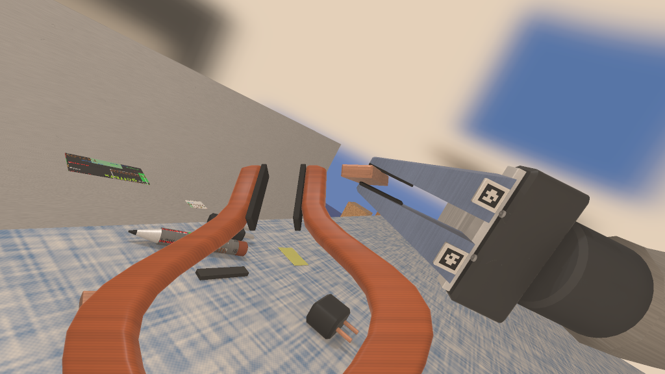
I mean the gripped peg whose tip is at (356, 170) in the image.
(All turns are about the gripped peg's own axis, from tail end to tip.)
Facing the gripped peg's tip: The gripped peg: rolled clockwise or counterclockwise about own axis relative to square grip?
counterclockwise
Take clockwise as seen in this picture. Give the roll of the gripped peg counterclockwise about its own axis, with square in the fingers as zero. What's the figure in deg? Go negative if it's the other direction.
26
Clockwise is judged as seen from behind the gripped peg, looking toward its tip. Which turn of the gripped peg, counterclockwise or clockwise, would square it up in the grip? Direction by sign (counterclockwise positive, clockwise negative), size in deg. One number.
26
